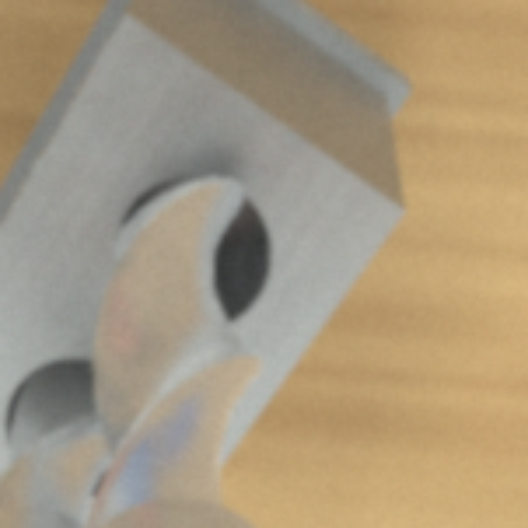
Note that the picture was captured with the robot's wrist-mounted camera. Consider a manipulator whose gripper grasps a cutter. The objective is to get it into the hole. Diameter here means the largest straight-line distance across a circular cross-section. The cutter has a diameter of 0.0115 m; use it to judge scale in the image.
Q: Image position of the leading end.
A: (178, 222)
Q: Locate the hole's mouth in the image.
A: (193, 255)
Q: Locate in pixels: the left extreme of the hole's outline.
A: (116, 236)
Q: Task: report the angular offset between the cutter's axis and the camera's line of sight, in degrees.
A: 22.1 degrees
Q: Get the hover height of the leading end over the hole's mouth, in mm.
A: 4.3 mm
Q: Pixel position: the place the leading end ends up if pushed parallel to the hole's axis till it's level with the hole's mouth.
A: (181, 208)
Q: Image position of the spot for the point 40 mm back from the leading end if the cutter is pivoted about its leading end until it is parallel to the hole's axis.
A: (131, 413)
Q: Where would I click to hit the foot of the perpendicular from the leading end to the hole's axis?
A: (189, 271)
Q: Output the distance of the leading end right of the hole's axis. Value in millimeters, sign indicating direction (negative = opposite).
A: -1.7
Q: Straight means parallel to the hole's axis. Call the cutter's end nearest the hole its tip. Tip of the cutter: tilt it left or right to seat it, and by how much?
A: Right by 5.3°
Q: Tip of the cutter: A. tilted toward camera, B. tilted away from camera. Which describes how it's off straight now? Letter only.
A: A
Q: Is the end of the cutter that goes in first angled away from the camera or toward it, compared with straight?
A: toward
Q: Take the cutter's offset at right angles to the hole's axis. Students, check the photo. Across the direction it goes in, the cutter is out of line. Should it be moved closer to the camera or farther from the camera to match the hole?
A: Farther
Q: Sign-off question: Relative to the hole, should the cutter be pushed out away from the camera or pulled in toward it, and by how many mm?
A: Out away from the camera, 3.5 mm
